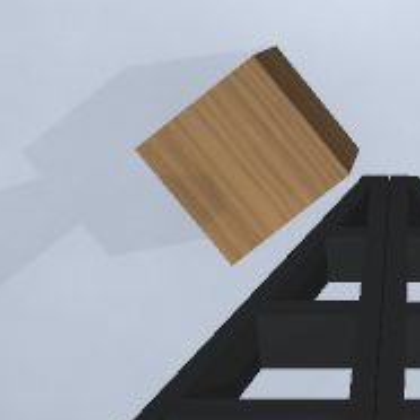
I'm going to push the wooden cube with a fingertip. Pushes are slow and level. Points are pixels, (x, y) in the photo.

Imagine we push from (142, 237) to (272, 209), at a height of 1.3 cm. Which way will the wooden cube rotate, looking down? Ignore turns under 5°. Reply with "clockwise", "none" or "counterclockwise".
counterclockwise

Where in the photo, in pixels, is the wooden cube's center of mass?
(255, 149)

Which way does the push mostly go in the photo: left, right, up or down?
right
